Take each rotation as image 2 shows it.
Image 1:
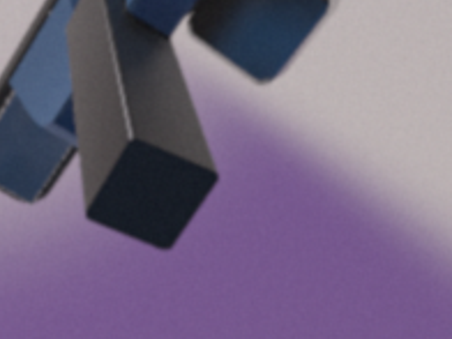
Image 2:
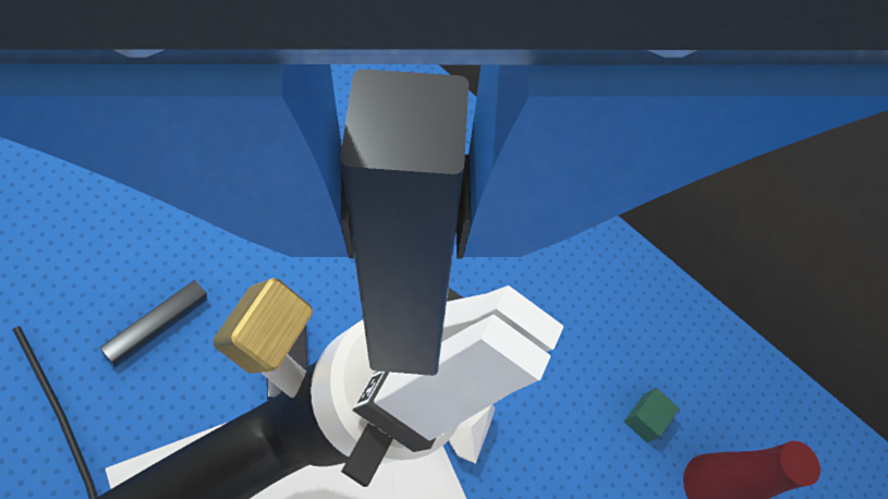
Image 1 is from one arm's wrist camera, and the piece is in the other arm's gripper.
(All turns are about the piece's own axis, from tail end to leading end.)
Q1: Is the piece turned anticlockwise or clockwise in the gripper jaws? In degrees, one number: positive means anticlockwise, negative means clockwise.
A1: -4.9

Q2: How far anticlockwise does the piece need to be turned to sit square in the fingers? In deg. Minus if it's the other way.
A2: 4.9

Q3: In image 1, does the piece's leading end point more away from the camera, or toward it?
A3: Toward
